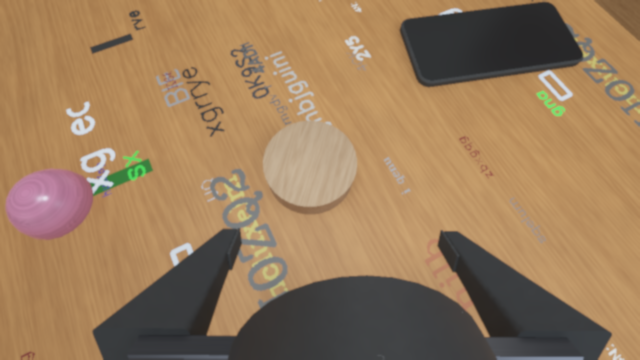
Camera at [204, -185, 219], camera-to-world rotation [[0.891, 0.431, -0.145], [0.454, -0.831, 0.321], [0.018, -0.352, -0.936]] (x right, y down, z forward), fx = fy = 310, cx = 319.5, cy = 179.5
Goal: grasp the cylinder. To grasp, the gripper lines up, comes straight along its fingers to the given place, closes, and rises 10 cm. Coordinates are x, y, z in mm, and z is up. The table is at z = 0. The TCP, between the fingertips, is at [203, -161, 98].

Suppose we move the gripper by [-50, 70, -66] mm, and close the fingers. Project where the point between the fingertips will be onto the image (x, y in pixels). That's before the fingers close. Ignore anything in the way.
[311, 130]

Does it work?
No.
